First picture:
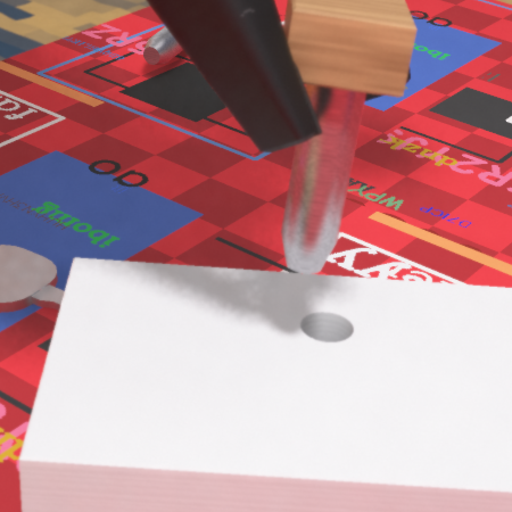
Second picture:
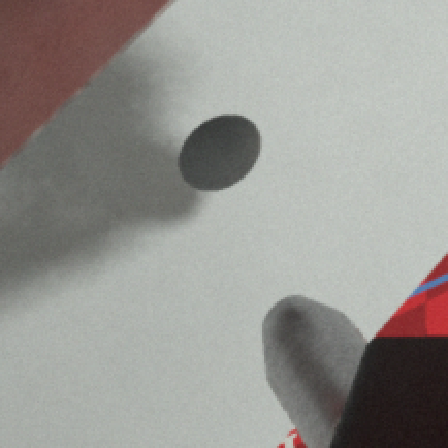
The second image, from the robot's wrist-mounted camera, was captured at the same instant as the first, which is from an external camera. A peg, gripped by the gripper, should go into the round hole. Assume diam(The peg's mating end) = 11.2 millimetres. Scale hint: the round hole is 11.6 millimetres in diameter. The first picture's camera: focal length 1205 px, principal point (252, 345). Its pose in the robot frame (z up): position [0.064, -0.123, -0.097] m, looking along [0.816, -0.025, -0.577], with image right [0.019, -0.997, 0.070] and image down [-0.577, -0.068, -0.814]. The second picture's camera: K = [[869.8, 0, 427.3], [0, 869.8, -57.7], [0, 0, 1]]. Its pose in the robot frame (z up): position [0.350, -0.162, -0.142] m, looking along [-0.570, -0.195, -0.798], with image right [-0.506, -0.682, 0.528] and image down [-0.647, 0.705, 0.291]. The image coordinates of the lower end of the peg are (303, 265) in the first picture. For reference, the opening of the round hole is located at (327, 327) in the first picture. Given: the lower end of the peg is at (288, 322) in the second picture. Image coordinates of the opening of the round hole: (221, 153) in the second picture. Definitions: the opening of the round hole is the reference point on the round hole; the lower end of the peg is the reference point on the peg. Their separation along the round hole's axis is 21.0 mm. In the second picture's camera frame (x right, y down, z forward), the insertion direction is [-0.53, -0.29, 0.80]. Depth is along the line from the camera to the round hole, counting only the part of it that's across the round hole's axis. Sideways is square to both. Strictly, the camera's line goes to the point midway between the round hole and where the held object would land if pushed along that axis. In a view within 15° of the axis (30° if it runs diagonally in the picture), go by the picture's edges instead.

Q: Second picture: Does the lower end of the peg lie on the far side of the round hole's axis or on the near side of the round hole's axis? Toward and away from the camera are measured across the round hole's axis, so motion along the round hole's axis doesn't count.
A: far side

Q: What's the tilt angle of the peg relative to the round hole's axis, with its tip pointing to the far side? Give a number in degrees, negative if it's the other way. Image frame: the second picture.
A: +7
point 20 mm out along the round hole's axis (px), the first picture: (337, 246)
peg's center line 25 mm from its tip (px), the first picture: (325, 147)
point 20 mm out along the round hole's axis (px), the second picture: (278, 235)
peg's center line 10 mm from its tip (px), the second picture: (323, 370)
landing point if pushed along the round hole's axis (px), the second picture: (229, 227)
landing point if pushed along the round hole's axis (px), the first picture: (294, 351)

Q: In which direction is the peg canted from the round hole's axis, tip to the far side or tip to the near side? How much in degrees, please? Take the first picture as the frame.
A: 6° to the near side

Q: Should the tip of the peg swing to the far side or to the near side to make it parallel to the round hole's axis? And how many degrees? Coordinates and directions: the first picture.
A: 6° to the far side

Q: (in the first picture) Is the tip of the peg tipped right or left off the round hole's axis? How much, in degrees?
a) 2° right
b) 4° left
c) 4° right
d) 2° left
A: b

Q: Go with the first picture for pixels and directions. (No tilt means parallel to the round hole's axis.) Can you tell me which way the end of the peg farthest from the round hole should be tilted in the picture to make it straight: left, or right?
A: Left
